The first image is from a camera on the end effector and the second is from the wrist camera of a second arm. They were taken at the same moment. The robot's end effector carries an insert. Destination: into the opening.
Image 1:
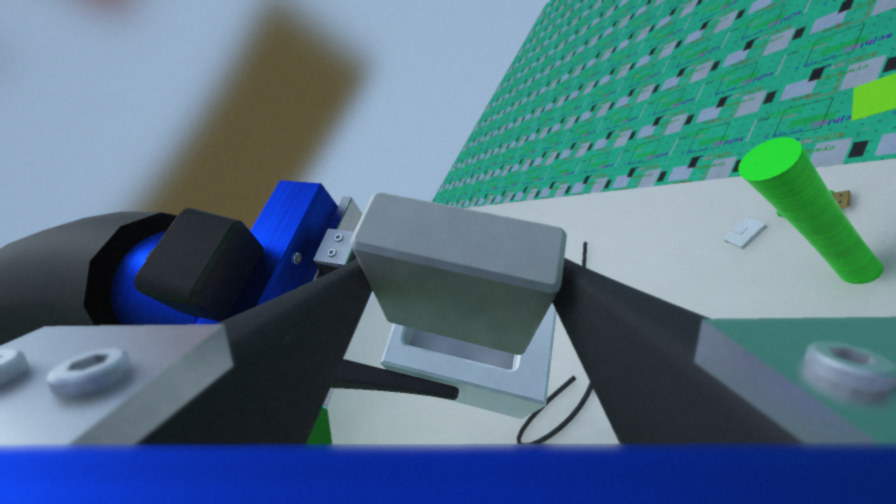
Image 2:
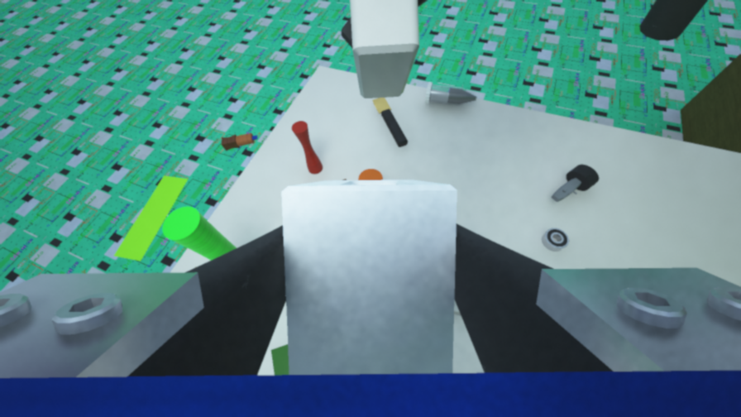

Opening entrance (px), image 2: [375, 182]
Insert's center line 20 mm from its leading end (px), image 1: [458, 286]
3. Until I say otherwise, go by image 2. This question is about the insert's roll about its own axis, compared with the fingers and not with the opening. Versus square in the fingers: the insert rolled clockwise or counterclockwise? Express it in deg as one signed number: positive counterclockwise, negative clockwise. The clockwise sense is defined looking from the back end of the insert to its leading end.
-15
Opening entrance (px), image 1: [461, 335]
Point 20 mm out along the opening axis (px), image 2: [375, 112]
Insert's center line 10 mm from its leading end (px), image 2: [381, 43]
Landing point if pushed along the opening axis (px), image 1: [459, 341]
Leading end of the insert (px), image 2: [383, 80]
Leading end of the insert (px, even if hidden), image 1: [458, 315]
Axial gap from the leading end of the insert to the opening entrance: 28.7 mm
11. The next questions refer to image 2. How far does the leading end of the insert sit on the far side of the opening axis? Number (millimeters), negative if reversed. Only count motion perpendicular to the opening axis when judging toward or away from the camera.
-0.1
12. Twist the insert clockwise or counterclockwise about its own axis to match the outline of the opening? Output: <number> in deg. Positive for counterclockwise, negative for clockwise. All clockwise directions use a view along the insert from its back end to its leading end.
1
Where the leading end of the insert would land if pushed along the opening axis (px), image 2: [384, 182]
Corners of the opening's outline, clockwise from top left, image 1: [413, 303], [522, 327], [515, 370], [401, 342]
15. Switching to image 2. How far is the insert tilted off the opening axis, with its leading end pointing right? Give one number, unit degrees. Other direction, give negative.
3
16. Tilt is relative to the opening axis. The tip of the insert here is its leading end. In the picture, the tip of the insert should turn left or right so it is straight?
left
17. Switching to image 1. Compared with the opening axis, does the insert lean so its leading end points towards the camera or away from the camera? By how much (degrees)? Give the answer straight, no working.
2° towards
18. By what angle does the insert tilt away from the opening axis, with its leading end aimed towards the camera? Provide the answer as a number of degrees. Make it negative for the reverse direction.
2
